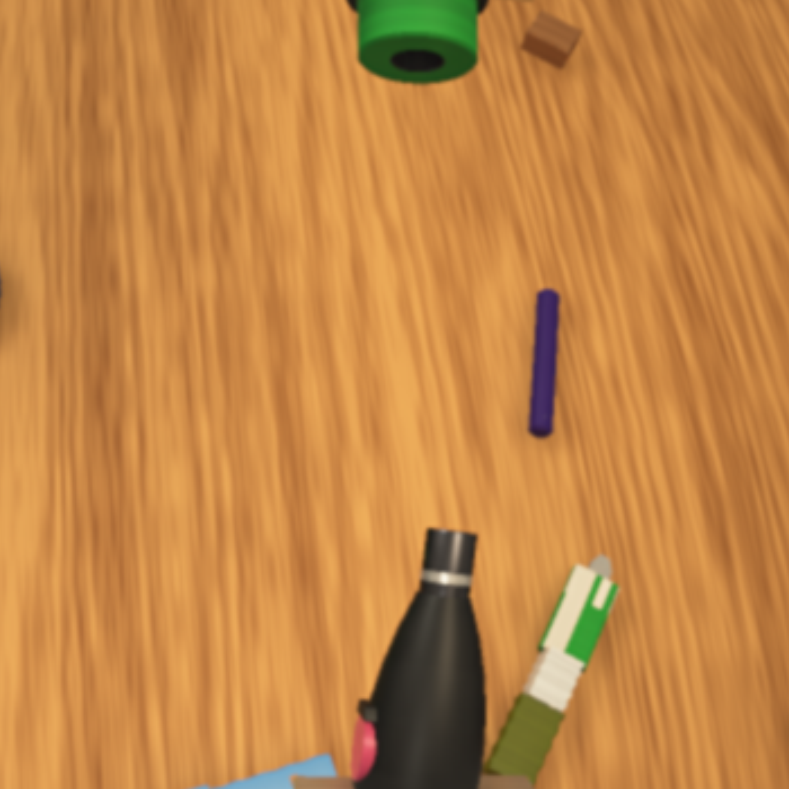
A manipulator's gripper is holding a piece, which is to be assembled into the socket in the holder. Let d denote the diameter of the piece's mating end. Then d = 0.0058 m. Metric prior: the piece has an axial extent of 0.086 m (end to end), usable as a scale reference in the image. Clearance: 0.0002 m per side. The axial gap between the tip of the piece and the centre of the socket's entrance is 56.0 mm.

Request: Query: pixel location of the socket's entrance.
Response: [417, 61]
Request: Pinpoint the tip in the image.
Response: [452, 530]
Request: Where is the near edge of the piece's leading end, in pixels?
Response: [452, 530]
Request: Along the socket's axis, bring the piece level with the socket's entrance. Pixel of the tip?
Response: [459, 52]
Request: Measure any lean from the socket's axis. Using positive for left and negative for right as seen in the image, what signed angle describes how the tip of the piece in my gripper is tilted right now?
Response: -4°
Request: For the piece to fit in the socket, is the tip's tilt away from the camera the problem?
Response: No
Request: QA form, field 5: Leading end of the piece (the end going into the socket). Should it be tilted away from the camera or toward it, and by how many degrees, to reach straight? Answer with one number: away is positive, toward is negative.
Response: 3°
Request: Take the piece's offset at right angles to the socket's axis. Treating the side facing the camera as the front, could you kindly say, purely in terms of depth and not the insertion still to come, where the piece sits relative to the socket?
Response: In front of it
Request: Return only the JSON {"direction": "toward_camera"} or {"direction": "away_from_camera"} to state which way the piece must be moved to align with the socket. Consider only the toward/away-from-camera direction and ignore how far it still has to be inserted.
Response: {"direction": "away_from_camera"}
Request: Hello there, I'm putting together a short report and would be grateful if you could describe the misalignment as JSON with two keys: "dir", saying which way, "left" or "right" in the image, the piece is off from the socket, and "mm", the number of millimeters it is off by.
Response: {"dir": "right", "mm": 5.0}
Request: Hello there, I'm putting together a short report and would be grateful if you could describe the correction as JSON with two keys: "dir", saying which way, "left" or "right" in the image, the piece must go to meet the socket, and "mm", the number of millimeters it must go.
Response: {"dir": "left", "mm": 5.0}
